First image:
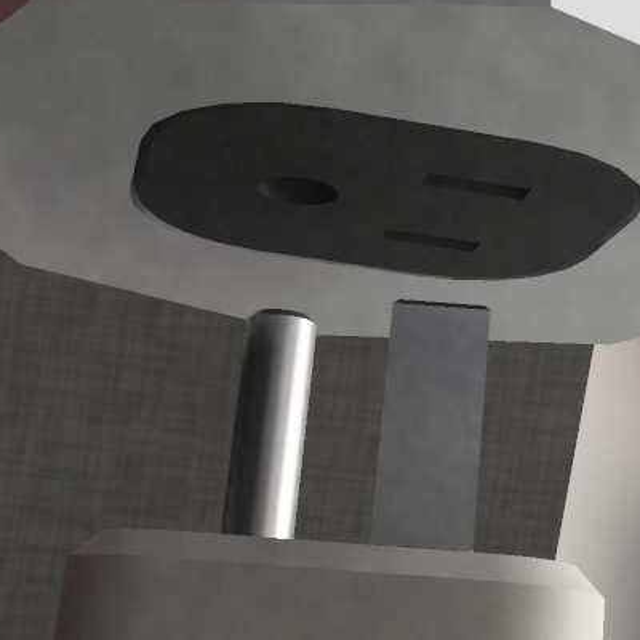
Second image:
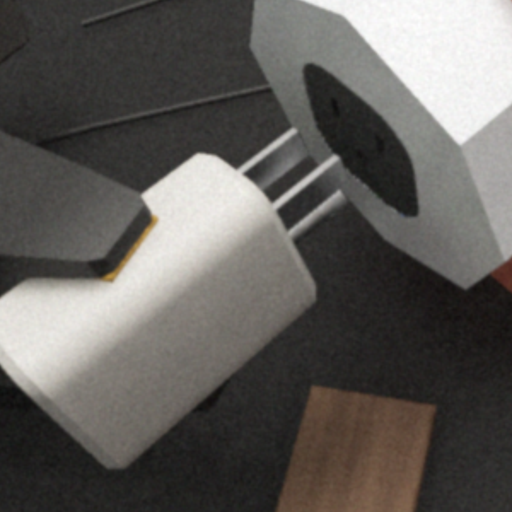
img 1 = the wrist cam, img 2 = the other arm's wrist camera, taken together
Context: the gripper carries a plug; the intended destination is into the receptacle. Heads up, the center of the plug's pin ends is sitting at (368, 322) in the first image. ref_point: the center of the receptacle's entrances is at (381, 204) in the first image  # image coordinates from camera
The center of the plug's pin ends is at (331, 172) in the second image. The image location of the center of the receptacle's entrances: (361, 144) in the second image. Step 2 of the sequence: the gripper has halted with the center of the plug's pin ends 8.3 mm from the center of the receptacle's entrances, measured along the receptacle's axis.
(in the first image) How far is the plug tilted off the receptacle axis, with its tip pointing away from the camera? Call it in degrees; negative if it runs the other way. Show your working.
If it were straight, the plug would be seen about 75° from end-on
It's seen about 76° from end-on
Its tail end leans 76 - 75 = 1° away from the camera, so its tip points towards the camera
Answer: -1
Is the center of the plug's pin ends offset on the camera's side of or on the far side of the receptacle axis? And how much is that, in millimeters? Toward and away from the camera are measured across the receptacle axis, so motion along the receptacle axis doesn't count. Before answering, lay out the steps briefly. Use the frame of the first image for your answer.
The first image: tip at (368, 322), receptacle at (381, 204)
The second image: tip at (331, 172), receptacle at (361, 144)
Let g be the gap along the axis, d the offset away from the first image's camera, and s the offset to the right in the first image
s ≈ -0.1 mm
In the first image it looks 8.1 mm out along the axis: 0.94 g + 0.33 d = 8.1
In the second image it looks 0.7 mm across the axis (down is positive): 0.74 d - 0.67 s = 0.7
Solving: g = 8.3 mm, d = 0.9 mm
Answer: Far side, 0.9 mm
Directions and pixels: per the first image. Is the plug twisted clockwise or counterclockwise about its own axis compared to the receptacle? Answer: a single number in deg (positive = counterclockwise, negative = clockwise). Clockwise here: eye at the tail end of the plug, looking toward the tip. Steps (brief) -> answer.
Across its tip, its midline runs from (248, 313) to (487, 331)
Matched to the receptacle, that would run from (249, 305) to (483, 338)
So it's rolled about 15° counterclockwise
Answer: 15
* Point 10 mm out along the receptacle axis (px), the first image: (368, 343)
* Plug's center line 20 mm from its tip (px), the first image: (338, 622)
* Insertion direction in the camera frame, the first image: [0.06, -0.94, 0.33]
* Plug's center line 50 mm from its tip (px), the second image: (105, 353)
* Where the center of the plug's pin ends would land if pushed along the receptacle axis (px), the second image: (364, 146)
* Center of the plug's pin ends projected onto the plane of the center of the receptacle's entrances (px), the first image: (379, 207)
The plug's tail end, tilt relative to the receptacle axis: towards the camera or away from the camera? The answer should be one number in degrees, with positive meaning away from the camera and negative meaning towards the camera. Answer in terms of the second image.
0
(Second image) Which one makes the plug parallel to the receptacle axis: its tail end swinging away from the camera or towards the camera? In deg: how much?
0°
